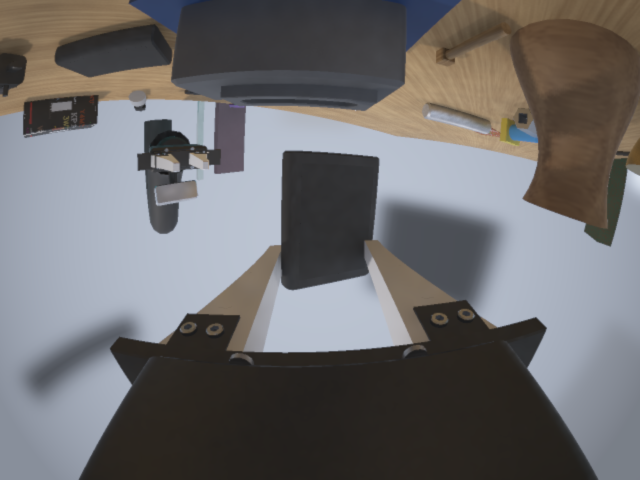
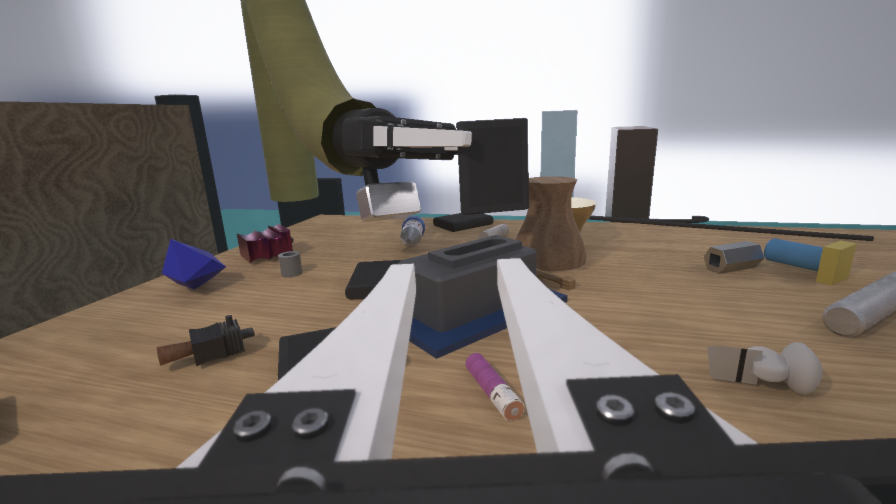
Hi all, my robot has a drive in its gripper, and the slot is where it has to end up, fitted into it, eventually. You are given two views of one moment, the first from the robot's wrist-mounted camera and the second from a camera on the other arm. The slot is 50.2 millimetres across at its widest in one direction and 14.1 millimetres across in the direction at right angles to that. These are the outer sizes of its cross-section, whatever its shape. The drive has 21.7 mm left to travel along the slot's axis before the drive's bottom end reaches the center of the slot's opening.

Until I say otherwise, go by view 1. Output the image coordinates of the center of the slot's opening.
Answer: [299, 102]

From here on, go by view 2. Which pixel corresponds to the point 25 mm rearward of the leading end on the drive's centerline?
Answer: [493, 174]

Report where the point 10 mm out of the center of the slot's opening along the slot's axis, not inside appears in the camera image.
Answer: [475, 232]

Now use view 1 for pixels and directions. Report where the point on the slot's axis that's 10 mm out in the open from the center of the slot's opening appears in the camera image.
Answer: [297, 124]

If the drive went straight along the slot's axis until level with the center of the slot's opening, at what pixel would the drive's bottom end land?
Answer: [338, 104]

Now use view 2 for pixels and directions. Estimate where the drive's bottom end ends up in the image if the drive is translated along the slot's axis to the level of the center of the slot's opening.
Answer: [495, 241]

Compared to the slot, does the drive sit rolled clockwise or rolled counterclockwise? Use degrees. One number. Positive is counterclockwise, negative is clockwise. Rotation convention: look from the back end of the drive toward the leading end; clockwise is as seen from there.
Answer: -28

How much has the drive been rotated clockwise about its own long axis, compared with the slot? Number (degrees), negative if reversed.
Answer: 28

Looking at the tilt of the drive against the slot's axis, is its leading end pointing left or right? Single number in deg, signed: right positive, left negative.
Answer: 2

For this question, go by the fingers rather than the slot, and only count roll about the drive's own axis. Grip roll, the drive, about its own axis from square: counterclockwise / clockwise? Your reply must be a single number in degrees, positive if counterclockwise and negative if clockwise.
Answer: -28

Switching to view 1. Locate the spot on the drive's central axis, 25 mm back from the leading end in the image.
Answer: [331, 208]

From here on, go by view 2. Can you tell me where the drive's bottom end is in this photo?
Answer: [495, 211]

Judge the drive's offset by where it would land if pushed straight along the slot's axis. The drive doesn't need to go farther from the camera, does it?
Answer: No, it doesn't.

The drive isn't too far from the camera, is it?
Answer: Yes, it is.

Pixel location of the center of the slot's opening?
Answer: [476, 246]

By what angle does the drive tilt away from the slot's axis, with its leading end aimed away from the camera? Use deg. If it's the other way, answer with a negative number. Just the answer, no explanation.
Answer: -3

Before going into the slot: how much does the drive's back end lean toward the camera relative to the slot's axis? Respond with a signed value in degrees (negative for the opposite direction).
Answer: -3

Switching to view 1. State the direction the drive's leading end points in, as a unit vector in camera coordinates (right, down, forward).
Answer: [0.05, -0.96, -0.29]

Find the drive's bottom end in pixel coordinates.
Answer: [334, 153]
